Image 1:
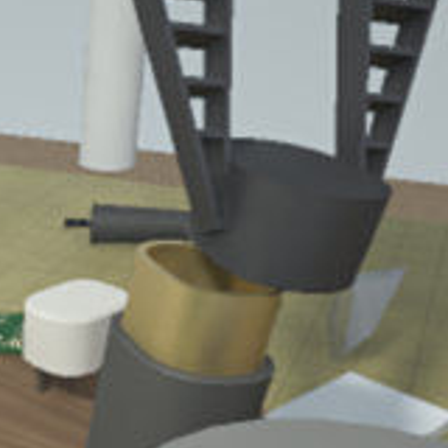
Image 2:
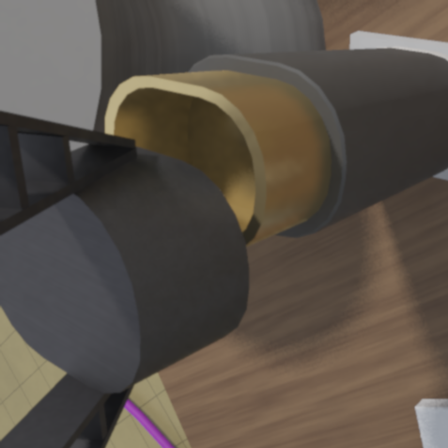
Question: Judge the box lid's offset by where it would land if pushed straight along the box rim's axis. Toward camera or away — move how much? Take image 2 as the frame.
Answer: 7.8 mm toward the camera.
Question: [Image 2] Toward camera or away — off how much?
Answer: 7.8 mm away from the camera.
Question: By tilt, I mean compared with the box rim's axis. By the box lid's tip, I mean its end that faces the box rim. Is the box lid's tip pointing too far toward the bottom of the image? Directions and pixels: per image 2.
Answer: Yes
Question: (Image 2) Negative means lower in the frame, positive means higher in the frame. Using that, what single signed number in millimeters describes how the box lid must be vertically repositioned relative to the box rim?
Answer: +13.7 mm
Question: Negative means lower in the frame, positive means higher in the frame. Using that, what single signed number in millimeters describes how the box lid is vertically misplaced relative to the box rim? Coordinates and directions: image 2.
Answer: -13.7 mm
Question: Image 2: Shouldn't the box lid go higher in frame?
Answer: Yes
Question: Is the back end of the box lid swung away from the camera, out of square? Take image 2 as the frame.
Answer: Yes
